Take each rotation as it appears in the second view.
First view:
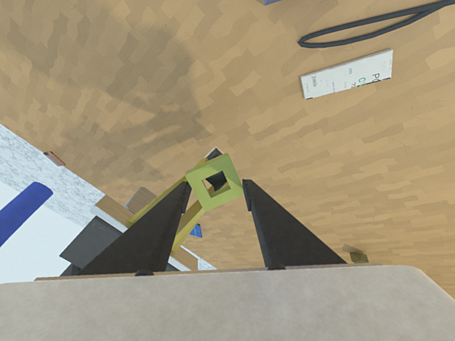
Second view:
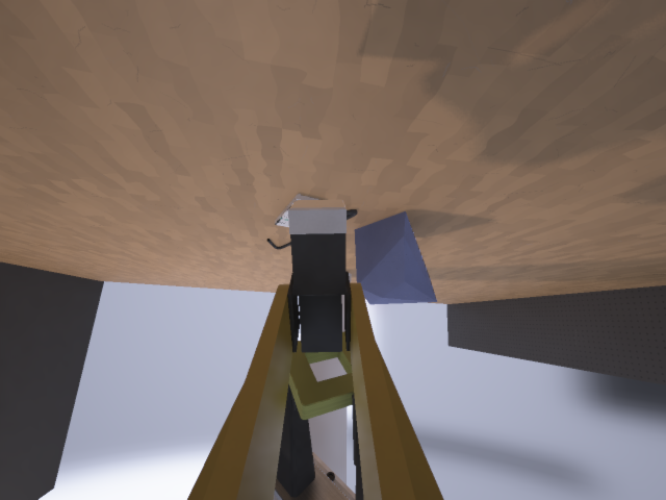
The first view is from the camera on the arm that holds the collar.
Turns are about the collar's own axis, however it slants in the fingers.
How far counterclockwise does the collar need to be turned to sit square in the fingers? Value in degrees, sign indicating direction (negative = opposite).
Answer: 21
